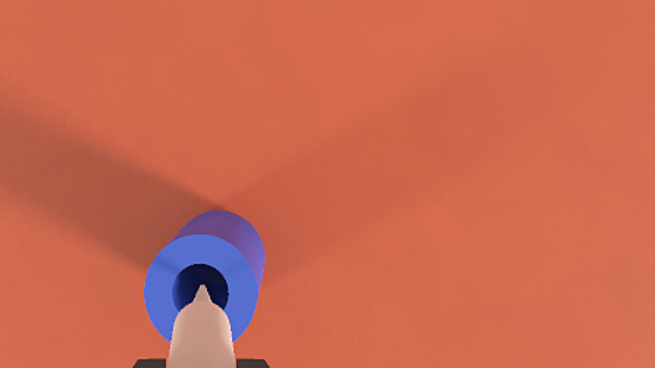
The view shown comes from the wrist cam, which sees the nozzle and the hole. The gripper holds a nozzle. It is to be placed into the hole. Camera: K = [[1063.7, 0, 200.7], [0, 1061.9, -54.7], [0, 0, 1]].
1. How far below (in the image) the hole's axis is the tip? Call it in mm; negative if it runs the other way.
-1.2
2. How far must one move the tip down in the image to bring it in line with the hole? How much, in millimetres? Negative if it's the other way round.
+1.2
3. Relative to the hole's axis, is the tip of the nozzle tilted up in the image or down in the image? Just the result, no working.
Down
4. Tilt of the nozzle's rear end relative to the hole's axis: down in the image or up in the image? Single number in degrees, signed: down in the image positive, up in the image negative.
-2
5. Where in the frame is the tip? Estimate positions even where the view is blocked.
[202, 287]
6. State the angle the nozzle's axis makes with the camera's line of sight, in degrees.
8 degrees
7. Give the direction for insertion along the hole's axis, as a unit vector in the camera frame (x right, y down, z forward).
[0.09, 0.15, 0.98]
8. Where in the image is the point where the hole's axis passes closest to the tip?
[199, 295]
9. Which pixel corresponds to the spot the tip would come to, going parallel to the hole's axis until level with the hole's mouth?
[203, 285]
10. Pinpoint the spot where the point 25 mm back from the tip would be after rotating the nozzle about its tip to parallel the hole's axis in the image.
[187, 316]
